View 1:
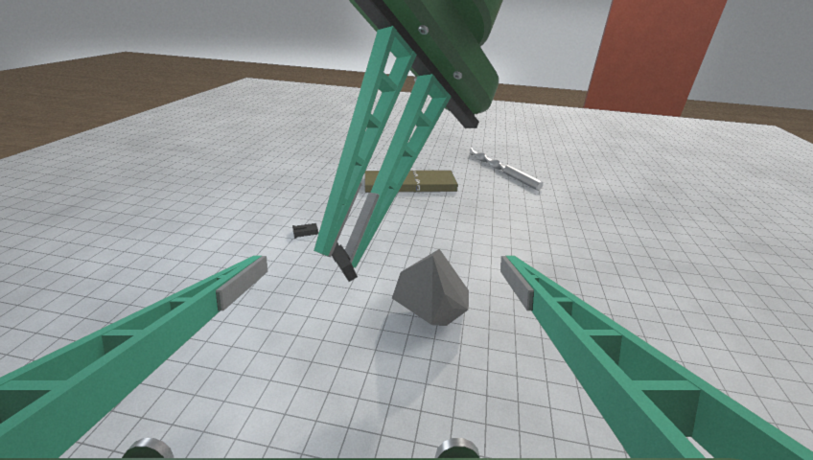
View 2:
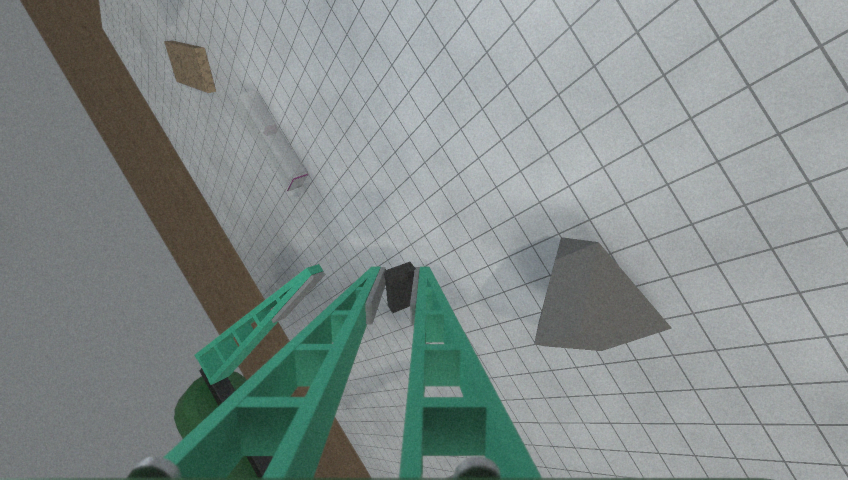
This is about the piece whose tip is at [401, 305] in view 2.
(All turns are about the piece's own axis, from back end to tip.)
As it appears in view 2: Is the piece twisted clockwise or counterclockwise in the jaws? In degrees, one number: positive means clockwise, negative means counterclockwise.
-30
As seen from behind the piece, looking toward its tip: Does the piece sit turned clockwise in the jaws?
No
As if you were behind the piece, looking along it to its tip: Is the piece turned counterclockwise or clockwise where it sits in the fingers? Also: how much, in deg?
Counterclockwise, 30°
